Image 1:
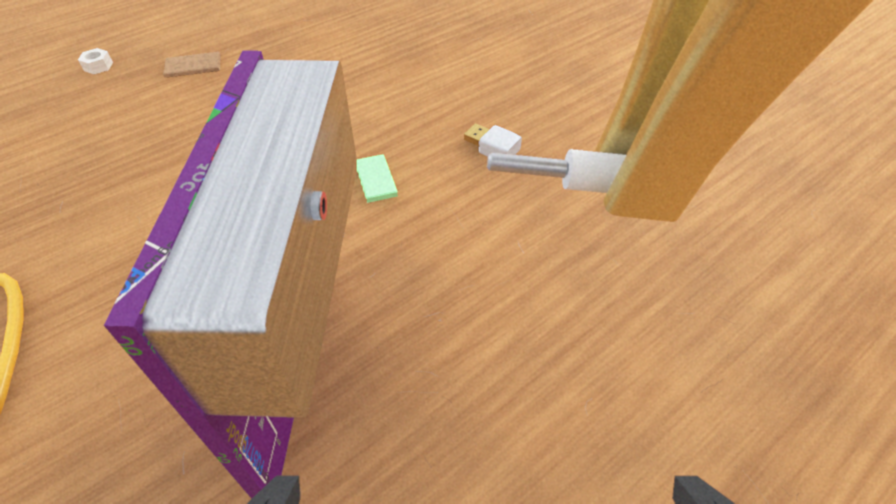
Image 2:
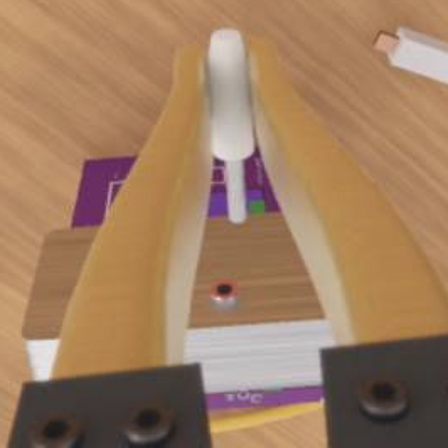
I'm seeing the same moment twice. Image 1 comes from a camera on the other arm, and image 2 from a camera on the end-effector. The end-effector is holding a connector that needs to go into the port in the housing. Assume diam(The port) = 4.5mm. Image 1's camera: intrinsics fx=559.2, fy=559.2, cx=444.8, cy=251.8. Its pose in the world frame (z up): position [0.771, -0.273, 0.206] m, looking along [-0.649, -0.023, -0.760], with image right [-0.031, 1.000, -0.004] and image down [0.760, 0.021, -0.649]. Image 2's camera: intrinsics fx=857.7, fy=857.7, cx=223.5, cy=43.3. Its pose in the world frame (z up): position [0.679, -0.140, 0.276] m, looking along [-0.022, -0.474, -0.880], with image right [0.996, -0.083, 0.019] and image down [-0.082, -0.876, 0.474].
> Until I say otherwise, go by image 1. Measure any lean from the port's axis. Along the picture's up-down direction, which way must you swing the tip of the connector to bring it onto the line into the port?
Downward
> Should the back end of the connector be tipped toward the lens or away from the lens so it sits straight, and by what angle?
Toward the lens, 2°
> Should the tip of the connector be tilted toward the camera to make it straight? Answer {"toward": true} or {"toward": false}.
{"toward": false}
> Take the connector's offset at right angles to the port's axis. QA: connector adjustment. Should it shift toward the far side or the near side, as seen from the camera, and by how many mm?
Far side, 18.8 mm
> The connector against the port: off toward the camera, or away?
toward the camera
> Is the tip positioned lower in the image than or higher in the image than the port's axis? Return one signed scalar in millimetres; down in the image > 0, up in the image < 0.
-11.3
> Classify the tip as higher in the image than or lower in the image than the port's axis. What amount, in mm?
Higher, 11.3 mm
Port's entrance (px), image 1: (323, 205)
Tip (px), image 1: (487, 161)
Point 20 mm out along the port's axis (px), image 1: (400, 207)
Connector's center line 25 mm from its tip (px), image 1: (598, 172)
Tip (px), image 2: (237, 219)
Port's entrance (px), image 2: (224, 289)
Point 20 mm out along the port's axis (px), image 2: (218, 232)
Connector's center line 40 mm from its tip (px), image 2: (227, 57)
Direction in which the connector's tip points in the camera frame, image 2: [0.06, 0.92, 0.40]
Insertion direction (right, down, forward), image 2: [0.08, 0.88, 0.47]
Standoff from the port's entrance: 41.4 mm
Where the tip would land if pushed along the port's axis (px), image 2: (250, 348)
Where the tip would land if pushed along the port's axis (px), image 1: (303, 158)
